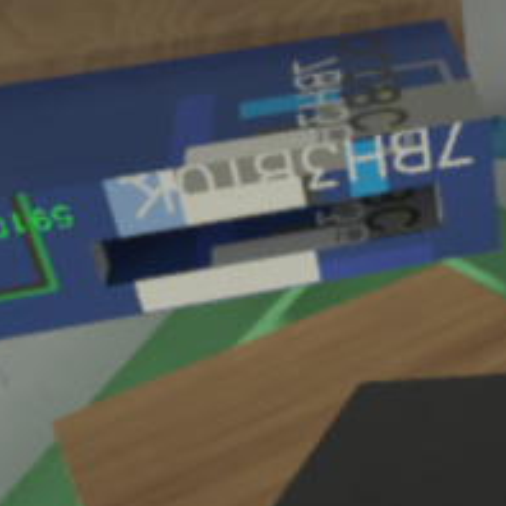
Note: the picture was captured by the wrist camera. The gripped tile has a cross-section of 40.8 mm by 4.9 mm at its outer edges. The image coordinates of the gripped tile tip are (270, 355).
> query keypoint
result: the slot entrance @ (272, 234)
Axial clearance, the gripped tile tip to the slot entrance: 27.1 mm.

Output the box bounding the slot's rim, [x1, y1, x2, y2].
[88, 182, 443, 287]
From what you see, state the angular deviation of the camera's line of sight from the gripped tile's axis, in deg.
31
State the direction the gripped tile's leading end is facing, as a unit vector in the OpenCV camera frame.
[-0.51, -0.20, 0.83]
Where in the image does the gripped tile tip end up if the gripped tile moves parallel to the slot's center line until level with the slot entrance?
(267, 210)
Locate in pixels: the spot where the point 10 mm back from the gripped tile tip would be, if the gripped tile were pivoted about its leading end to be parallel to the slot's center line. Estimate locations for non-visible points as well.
(272, 427)
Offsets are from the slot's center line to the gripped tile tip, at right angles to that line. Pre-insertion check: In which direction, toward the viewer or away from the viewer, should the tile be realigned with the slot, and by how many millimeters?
Away from the viewer, 3.6 mm
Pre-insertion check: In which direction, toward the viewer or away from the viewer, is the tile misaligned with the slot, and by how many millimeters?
Toward the viewer, 3.6 mm
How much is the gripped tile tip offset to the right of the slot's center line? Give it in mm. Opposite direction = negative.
-0.5
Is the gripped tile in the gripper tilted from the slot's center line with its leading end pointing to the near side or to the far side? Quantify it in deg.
16° to the far side
